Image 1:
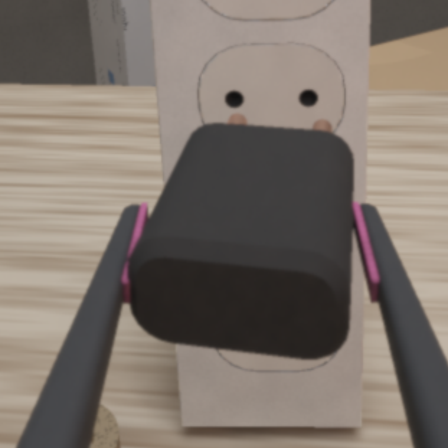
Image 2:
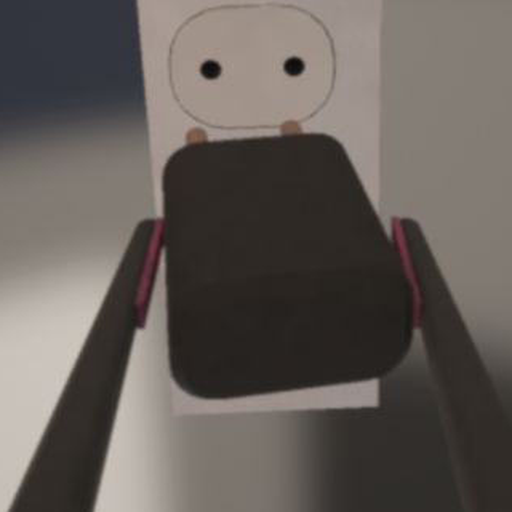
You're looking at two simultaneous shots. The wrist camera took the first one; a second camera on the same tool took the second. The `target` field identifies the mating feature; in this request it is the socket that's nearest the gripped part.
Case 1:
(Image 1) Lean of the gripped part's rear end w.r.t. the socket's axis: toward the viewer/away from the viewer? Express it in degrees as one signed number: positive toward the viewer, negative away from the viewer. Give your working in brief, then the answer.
Tip at (279, 123)
50 mm back along its center line: (243, 271)
If it were straight, that would be at (285, 276)
The difference has a component of 3.3 px toward the viewer
At about 5.42 px/mm, that's 3.3 / 5.42 = 0.6 mm
Its rear end leans asin(0.6 / 50) = 1° that way, so its tip points away from the viewer
Answer: 1
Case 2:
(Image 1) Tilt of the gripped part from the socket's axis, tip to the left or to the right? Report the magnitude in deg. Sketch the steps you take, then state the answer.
Tip at (279, 123)
50 mm back along its center line: (243, 271)
If it were straight, that would be at (285, 276)
The difference has a component of 42.5 px to the left
At about 6.46 px/mm, that's 42.5 / 6.46 = 6.6 mm
Its rear end leans asin(6.6 / 50) = 8° that way, so its tip points to the right
Answer: 8 deg right
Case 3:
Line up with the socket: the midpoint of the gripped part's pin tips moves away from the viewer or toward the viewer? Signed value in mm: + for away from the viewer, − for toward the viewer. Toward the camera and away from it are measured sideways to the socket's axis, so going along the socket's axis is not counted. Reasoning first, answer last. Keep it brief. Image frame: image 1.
Image 1: tip at (279, 123), socket at (271, 98)
Image 2: tip at (243, 131), socket at (252, 68)
Let g be the gap along the axis, d the offset away from image 1's camera, and s the offset to the right in image 1
s ≈ 1.9 mm
In image 1 it looks 5.6 mm out along the axis: 0.43 g + 0.9 d - 0.01 s = 5.6
In image 2 it looks 12.8 mm out along the axis: 0.39 g - 0.92 d + 0.04 s = 12.8
Solving: g = 22.3 mm, d = -4.4 mm
Answer: 4.4
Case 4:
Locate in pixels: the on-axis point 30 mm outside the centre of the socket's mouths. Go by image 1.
(272, 159)
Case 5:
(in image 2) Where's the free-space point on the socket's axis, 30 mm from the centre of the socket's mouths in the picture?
(252, 130)
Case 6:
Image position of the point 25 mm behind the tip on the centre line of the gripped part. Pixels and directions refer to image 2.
(261, 201)
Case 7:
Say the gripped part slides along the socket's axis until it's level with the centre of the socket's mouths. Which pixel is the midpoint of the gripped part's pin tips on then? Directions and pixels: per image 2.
(244, 86)
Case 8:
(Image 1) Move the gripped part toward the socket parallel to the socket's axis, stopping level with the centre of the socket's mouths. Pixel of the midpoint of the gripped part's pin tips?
(278, 83)
